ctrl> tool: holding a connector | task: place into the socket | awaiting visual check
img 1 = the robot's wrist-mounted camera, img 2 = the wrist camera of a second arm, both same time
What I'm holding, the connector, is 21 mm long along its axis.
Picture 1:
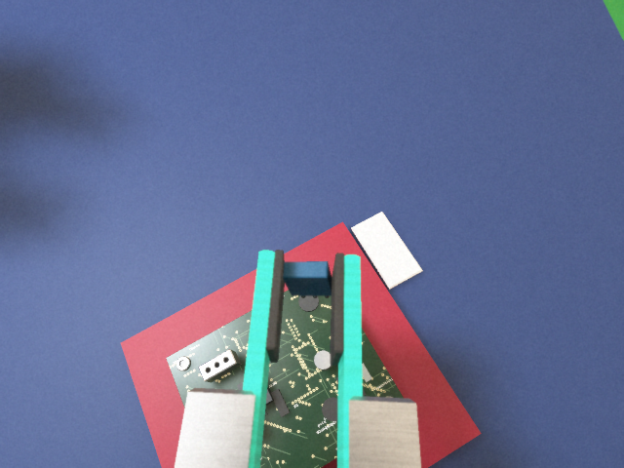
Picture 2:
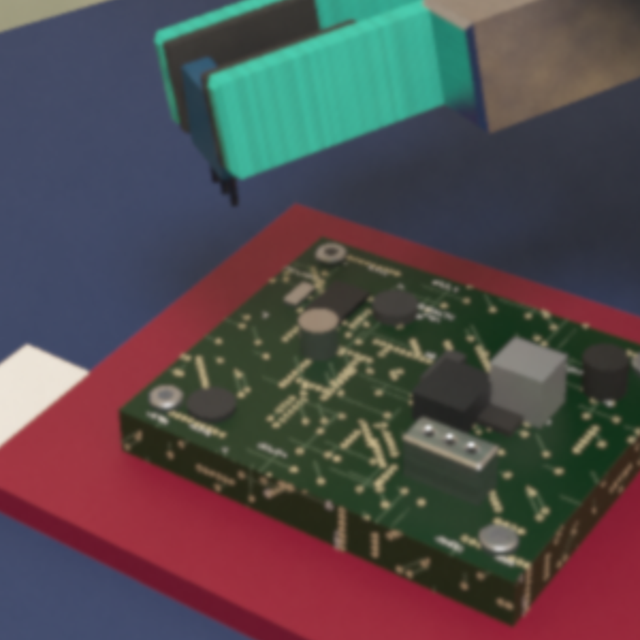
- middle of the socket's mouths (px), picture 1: (216, 364)

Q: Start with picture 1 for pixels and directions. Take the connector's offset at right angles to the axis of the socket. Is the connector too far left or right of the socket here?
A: right

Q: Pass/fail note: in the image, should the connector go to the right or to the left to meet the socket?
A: To the left
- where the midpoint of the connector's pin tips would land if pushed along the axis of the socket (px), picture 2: (233, 339)

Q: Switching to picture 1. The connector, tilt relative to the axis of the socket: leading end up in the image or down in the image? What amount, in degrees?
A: down, 5°

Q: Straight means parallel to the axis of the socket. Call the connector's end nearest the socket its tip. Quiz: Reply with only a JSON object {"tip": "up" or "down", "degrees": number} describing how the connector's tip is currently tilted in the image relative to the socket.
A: {"tip": "down", "degrees": 5}
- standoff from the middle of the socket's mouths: 28 mm
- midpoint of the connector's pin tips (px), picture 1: (315, 296)

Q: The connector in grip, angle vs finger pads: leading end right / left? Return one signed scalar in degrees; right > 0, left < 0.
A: 9
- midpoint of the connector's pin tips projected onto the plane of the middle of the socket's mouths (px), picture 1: (322, 315)
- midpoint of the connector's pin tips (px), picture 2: (225, 192)

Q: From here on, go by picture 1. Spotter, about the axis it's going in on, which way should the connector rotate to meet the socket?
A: Counterclockwise

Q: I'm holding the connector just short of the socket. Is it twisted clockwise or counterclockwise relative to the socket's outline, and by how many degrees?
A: Clockwise, 31 degrees.

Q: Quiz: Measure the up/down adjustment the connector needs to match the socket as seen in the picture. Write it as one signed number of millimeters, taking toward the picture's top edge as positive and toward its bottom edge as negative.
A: -17 mm
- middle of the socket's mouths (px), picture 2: (450, 440)
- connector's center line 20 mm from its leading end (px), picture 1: (305, 270)
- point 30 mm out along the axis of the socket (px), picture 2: (453, 269)

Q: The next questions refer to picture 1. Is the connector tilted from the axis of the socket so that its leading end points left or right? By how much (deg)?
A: right, 2°

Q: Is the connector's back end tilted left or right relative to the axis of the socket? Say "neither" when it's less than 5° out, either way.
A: neither
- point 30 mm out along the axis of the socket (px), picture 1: (184, 354)
